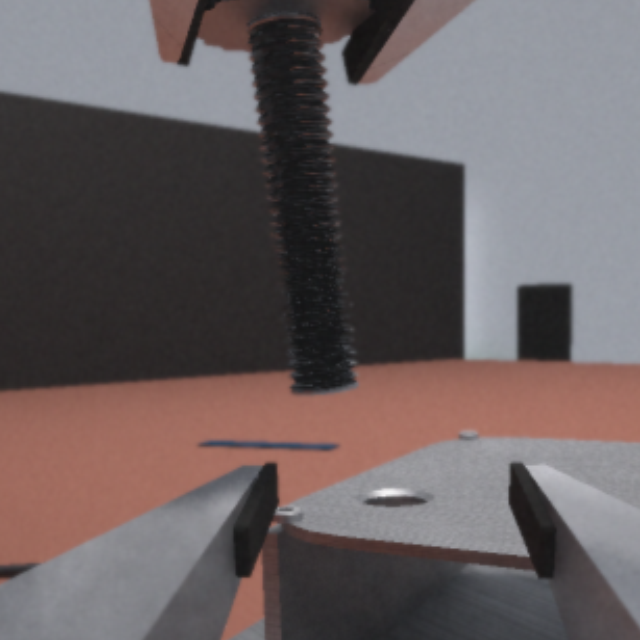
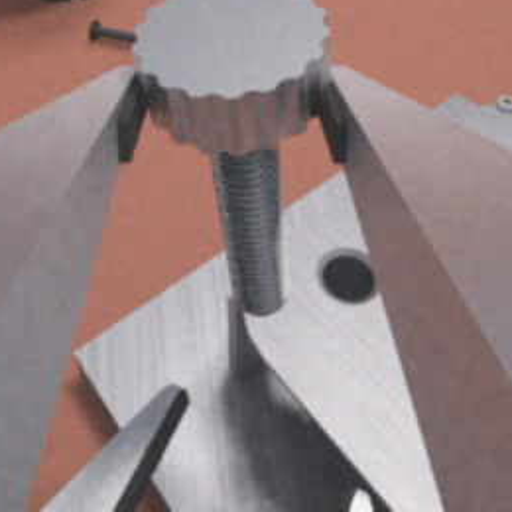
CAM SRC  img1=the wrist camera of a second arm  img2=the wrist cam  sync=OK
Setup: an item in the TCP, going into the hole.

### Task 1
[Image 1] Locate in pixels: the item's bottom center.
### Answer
[325, 390]
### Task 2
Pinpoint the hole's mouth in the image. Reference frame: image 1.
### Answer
[394, 497]
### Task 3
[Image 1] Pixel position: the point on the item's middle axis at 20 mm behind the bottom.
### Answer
[308, 244]
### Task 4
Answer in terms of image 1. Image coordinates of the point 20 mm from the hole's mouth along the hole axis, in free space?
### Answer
[393, 381]
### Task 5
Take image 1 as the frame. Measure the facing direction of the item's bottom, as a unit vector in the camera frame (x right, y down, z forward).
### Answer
[0.11, 0.98, 0.18]
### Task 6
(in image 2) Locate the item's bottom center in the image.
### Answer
[260, 292]
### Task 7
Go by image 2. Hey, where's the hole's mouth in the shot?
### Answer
[349, 275]
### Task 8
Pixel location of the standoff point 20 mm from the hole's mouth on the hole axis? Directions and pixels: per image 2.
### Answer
[359, 215]
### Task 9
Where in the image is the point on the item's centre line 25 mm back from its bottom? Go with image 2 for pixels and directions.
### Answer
[249, 199]
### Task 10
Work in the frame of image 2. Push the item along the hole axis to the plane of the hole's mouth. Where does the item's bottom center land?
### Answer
[258, 352]
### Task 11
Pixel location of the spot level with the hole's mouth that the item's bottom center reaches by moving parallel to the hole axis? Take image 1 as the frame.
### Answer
[329, 535]
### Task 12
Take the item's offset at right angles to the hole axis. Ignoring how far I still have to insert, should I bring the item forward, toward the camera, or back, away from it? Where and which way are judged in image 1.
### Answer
I should bring it back.
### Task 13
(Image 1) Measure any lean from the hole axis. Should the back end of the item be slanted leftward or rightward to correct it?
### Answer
It should be slanted rightward.
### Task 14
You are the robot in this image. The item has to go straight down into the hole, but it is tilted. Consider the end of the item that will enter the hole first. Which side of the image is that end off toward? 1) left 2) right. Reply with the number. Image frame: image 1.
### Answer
2
